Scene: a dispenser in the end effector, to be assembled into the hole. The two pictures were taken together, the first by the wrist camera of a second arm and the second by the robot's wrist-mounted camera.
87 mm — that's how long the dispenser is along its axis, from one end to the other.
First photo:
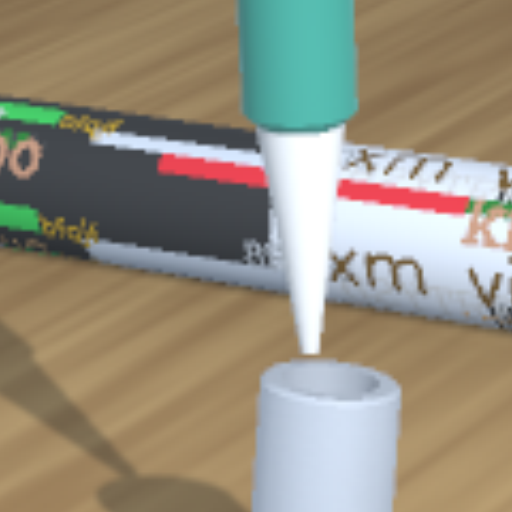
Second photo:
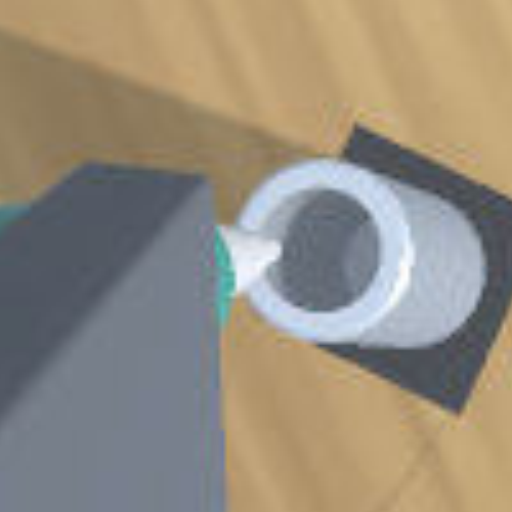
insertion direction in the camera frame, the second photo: [0.07, -0.06, 1.00]
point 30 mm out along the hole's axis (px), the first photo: (356, 18)
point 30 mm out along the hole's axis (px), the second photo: (147, 212)
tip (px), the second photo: (269, 248)
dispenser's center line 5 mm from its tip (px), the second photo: (243, 254)
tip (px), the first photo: (310, 351)
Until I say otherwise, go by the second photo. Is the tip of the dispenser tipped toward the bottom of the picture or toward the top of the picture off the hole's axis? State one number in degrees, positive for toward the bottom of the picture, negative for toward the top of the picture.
-8
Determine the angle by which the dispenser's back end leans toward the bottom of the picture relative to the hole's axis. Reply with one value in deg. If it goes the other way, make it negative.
8
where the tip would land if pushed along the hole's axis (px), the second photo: (277, 250)
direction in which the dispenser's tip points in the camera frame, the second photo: [0.08, -0.19, 0.98]
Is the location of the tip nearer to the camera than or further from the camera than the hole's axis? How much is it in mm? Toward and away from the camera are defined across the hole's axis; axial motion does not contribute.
3 mm further
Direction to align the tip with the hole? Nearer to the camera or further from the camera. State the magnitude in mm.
3 mm nearer
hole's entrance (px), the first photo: (330, 380)
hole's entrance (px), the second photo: (320, 249)
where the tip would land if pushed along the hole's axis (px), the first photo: (308, 370)
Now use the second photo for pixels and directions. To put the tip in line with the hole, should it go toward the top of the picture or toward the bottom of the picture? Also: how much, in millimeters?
1 mm up
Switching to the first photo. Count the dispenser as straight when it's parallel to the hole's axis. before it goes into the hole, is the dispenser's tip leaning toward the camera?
no
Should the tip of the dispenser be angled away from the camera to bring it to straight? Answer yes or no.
no
